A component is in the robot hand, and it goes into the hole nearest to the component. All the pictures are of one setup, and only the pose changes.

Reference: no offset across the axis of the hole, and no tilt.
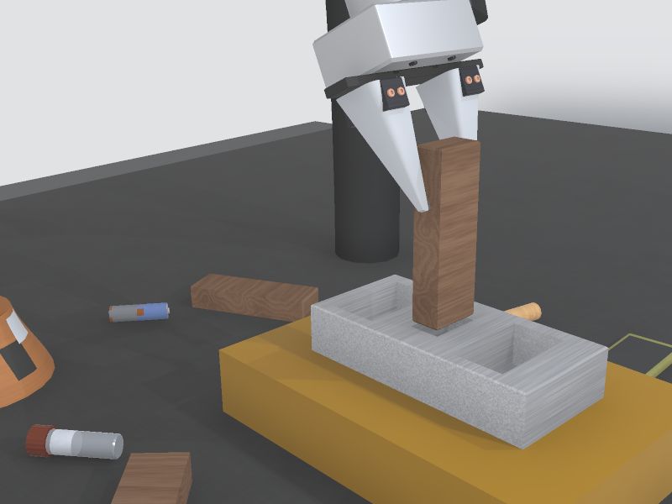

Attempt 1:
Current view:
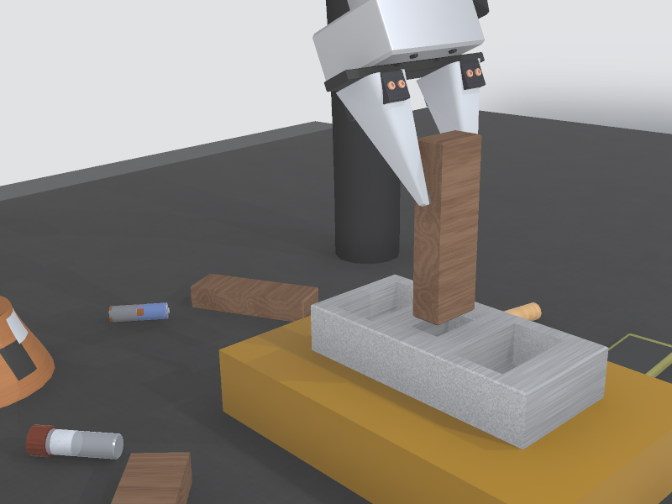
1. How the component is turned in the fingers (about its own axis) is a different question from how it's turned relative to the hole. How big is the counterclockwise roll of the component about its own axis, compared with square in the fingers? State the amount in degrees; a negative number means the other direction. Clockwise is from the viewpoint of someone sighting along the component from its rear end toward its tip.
0
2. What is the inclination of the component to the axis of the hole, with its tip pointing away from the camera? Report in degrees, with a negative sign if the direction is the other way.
0
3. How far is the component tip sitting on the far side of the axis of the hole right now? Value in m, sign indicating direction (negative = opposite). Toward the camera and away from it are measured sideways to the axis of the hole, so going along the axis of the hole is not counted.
-0.0022
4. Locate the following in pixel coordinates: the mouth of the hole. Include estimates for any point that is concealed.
(442, 322)
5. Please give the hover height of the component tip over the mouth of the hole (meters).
0.0067 m

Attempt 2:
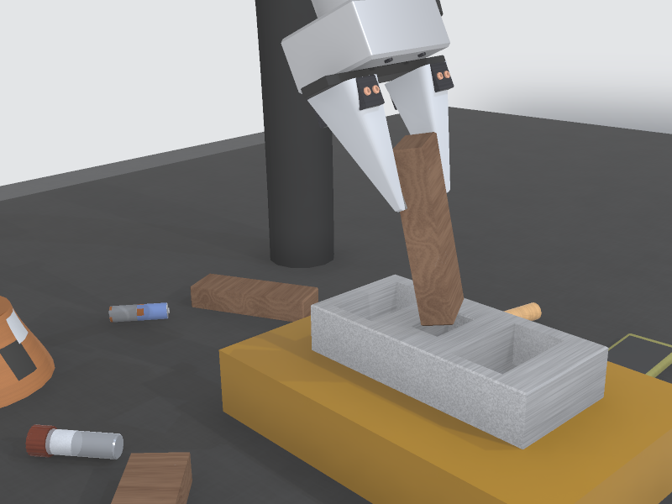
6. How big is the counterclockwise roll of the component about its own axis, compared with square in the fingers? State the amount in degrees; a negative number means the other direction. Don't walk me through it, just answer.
19
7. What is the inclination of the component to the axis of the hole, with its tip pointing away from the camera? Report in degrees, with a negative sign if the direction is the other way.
2
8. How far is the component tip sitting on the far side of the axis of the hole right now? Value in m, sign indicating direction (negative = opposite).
-0.0001
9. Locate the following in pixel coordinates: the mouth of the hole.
(442, 322)
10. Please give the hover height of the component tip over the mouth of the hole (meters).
0.0061 m

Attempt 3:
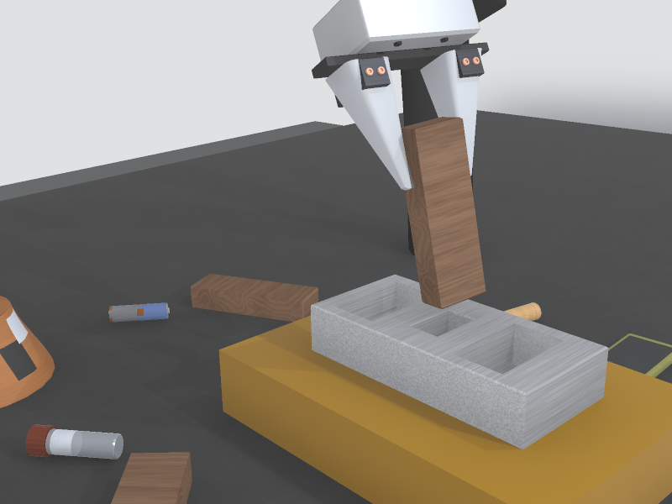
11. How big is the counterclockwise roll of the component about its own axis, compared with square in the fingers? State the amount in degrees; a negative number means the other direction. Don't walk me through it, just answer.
0
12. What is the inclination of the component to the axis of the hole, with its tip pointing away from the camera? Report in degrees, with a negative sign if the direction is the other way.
-2
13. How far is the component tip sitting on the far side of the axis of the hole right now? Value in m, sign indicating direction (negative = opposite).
0.0076
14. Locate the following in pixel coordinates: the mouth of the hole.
(442, 322)
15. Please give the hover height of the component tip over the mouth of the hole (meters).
0.0135 m

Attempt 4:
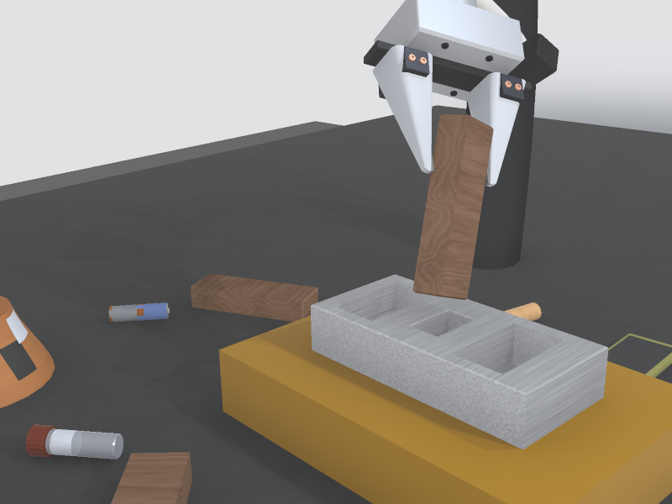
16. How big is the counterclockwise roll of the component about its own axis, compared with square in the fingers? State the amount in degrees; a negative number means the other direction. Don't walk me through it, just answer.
31
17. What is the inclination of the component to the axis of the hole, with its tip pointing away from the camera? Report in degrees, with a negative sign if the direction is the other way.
-21
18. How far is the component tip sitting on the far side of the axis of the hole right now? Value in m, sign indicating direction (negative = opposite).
0.0042
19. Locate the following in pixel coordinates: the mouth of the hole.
(442, 322)
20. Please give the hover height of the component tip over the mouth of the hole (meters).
0.0159 m

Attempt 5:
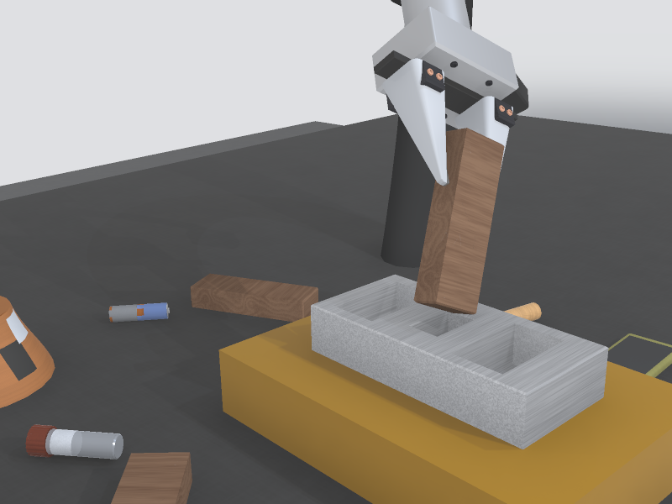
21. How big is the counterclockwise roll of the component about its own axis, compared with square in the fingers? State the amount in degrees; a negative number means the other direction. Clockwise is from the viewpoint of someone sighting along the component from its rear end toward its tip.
0
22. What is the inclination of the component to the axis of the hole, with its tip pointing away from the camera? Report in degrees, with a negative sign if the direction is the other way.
-29
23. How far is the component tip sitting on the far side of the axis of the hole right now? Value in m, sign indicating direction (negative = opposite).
-0.0022
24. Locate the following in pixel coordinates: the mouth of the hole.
(442, 322)
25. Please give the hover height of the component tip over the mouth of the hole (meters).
0.0102 m

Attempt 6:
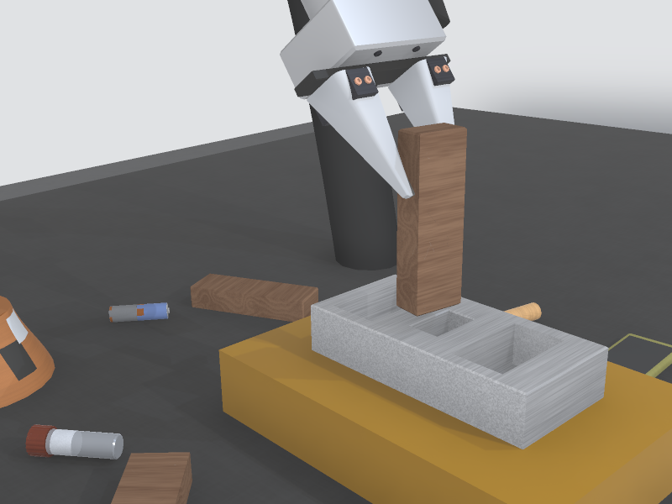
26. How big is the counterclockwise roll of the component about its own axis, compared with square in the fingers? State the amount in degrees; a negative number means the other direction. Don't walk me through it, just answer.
-11
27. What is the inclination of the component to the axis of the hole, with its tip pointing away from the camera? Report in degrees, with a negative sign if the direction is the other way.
0
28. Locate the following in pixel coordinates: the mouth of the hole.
(442, 322)
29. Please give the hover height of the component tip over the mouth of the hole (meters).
0.0112 m

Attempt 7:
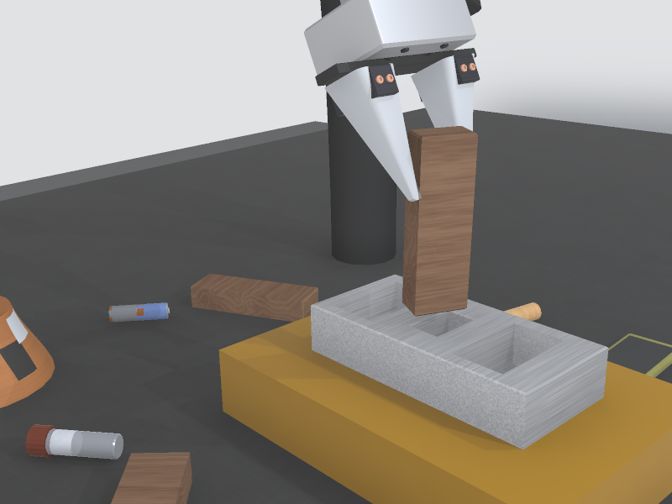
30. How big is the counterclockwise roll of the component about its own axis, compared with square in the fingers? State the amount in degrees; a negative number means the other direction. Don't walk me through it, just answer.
-25
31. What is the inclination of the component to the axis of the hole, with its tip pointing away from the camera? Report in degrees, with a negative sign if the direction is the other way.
3
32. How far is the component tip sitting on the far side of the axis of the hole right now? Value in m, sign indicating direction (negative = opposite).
0.0002
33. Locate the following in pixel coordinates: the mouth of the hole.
(442, 322)
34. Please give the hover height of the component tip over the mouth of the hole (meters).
0.0103 m
